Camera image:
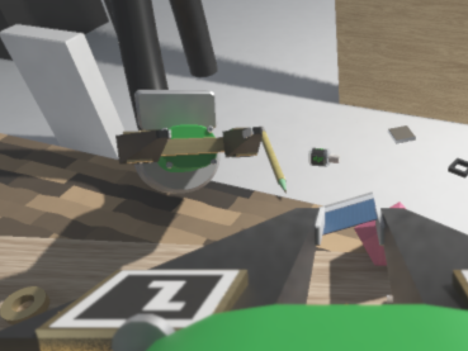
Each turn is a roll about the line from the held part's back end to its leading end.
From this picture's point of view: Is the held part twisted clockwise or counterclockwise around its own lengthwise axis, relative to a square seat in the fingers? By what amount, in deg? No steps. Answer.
Counterclockwise, 17°
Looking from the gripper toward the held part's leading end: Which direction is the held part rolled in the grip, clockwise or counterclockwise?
Counterclockwise
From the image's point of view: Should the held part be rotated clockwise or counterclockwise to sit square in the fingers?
Clockwise
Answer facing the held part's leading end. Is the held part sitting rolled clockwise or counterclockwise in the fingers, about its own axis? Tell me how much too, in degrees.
Clockwise, 17°
